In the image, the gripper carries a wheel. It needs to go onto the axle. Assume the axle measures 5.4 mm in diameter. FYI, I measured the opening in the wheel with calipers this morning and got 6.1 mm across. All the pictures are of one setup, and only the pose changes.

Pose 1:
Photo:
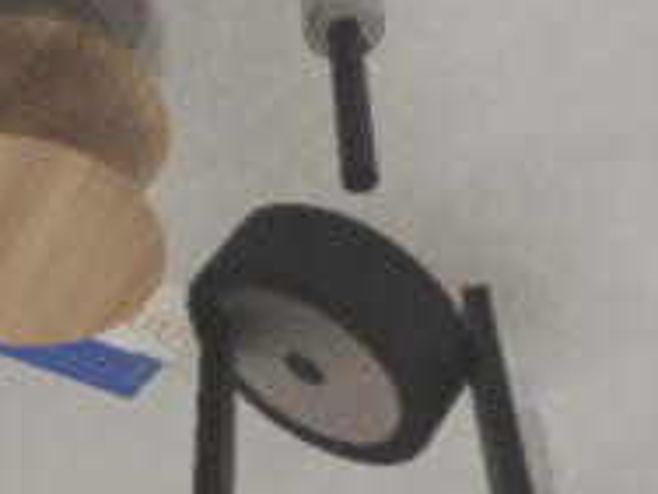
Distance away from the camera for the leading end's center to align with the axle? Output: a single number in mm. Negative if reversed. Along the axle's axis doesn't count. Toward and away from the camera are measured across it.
-1
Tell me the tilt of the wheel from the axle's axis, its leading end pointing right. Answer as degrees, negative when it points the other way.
34
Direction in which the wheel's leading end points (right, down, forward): [0.54, -0.69, 0.48]

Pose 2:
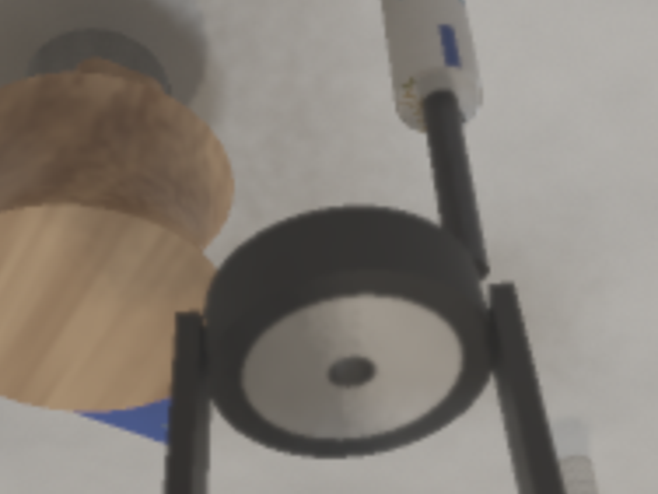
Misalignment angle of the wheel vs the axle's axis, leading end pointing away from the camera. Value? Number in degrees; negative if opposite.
2
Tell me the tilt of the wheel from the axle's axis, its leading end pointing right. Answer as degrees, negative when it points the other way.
-3
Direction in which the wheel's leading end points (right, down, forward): [-0.07, -0.74, 0.67]
